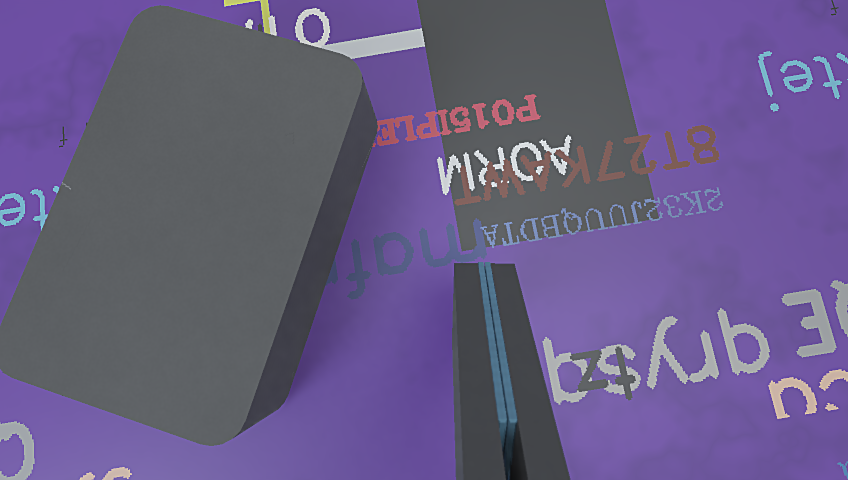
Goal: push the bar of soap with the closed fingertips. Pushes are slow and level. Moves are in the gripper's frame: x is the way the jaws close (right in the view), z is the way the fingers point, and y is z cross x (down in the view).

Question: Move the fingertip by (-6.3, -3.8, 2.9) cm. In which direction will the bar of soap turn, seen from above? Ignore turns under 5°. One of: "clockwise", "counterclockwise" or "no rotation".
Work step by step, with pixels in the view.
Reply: The push goes from (481, 301) to (234, 110).
In the view, it goes mostly left.
The center of mass is at (213, 220). Projected to the push's height, it's at (204, 217).
The push's line passes above the center of mass.
Pushing left, above the center of mass, turns it counterclockwise.
Answer: counterclockwise

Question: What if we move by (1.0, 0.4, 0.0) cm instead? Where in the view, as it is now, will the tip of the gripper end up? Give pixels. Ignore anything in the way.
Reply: (523, 313)

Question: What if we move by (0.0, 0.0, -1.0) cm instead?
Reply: (484, 327)
